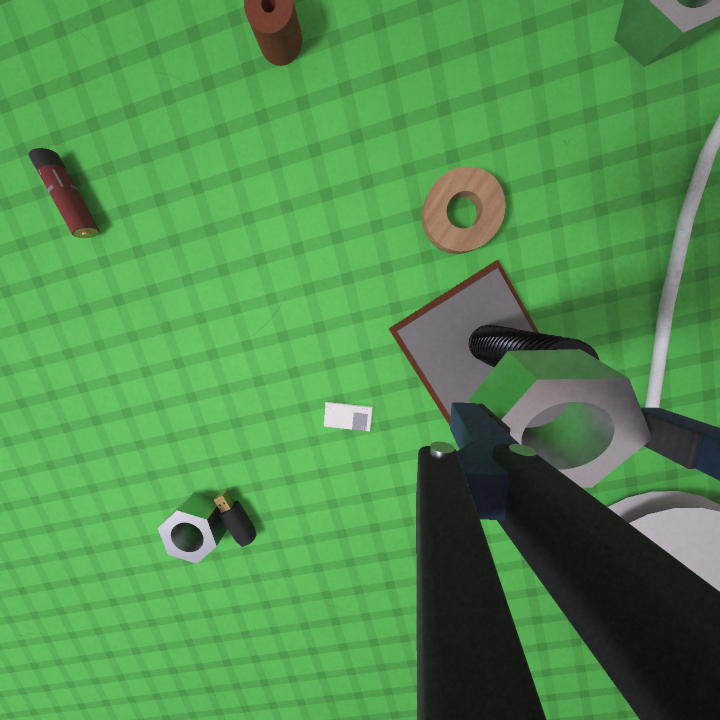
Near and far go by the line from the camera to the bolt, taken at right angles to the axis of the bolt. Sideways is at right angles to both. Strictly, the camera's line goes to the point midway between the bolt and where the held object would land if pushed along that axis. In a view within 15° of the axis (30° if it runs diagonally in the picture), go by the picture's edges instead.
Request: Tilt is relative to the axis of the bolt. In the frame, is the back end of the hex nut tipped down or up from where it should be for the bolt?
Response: down
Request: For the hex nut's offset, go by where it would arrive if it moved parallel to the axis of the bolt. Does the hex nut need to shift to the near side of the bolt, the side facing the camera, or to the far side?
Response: far
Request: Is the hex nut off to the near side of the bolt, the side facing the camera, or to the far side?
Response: near
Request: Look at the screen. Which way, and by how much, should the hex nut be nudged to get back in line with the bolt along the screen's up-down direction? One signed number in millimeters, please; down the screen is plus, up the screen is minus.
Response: -15 mm
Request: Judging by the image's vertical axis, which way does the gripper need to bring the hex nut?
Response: Up
